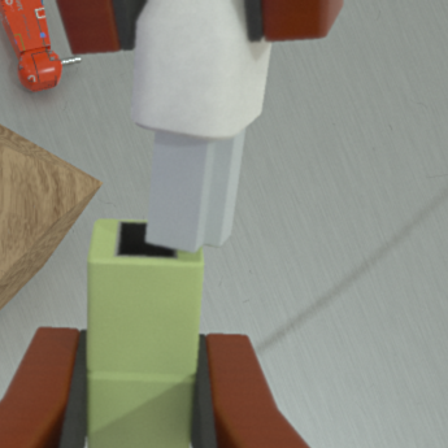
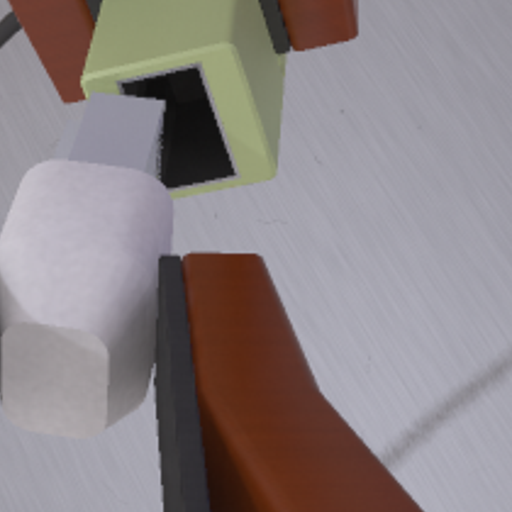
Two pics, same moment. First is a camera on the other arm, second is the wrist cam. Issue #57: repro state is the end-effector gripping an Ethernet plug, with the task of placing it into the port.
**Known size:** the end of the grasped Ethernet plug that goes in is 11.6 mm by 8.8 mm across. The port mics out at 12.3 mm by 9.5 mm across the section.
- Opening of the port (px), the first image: (146, 239)
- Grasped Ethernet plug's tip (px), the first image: (185, 233)
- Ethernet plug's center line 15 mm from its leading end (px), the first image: (197, 118)
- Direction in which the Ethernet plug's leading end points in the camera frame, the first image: [-0.07, 0.86, 0.51]
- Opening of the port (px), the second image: (179, 130)
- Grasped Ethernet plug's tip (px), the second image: (126, 147)
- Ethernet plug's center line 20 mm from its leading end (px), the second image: (84, 282)
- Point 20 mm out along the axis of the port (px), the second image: (155, 267)
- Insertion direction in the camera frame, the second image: [0.15, -0.62, 0.77]
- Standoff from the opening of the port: 1.0 mm
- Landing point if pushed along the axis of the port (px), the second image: (127, 141)
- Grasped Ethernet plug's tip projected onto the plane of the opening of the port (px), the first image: (184, 240)
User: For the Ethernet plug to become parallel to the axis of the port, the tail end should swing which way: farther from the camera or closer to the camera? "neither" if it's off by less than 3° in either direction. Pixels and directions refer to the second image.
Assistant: neither
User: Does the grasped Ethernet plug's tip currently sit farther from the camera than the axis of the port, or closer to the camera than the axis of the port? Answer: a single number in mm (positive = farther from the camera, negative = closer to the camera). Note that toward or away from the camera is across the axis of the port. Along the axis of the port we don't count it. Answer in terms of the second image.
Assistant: 2.4
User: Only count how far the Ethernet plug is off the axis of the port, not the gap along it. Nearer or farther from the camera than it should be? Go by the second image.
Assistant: farther
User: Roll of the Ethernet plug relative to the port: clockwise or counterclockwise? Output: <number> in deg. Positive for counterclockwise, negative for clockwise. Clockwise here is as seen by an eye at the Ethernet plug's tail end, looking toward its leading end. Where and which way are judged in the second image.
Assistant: -21
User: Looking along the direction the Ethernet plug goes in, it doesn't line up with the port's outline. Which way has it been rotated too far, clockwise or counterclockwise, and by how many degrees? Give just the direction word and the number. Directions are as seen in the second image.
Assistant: clockwise 21
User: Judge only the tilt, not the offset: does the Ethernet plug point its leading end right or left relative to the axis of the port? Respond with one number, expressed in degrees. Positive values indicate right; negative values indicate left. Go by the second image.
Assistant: 3
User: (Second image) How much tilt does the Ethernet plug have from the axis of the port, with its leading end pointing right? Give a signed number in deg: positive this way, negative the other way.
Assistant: 3
